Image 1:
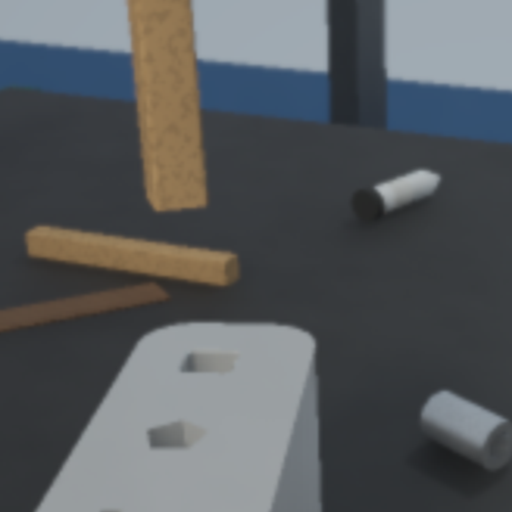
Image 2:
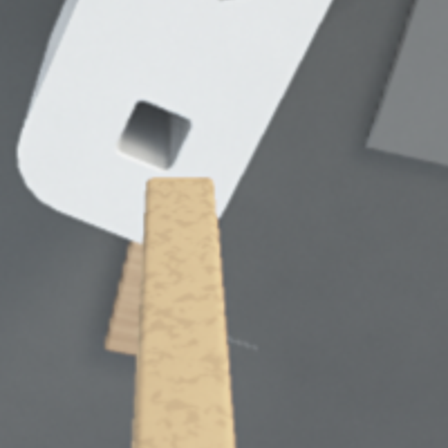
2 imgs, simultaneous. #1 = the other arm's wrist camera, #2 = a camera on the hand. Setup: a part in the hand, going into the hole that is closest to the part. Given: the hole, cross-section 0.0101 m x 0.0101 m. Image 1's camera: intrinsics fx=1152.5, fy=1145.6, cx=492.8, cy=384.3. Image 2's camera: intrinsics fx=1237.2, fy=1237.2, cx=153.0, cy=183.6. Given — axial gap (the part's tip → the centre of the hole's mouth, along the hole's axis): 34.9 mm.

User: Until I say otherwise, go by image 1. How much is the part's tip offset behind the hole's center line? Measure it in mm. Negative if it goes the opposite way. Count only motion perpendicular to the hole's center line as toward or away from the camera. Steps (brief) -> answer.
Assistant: Image 1: tip at (177, 200), hole at (209, 361)
Image 2: tip at (180, 208), hole at (153, 136)
Let g be the gap along the axis, d the offset away from image 1's camera, and s the offset to the right in image 1
s ≈ -3.4 mm
In image 1 it looks 29.9 mm out along the axis: 0.91 g + 0.42 d = 29.9
In image 2 it looks 9.8 mm out along the axis: 0.37 g + 0.92 d - 0.14 s = 9.8
Solving: g = 34.6 mm, d = -3.8 mm
Final answer: -3.8

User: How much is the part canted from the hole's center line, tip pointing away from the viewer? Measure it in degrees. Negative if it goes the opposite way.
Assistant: 0

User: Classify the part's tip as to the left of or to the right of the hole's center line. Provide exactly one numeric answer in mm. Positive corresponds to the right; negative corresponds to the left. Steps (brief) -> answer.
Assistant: Tip at (177, 200), hole at (209, 361)
Gap along the axis ≈ 34.9 mm
Pushed straight in, it lands at (192, 370)
Its miss has a component of 17.7 px to the left
Scale that way ≈ 5.19 px/mm
Offset = 17.7 / 5.19 = 3.4 mm
Final answer: -3.4

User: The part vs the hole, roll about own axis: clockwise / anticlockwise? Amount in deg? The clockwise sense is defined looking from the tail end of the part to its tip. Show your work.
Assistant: Across its tip, its midline runs from (151, 203) to (202, 198)
Matched to the hole, that would run from (151, 200) to (203, 201)
So it's rolled about 25° anticlockwise
Final answer: Anticlockwise, 25°
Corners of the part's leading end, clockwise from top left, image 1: (145, 196), (196, 191), (209, 205), (156, 211)
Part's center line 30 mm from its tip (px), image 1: (162, 33)
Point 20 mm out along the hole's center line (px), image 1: (201, 267)
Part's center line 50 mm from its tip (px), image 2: (182, 418)
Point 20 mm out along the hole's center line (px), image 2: (152, 186)
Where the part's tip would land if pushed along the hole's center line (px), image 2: (178, 118)
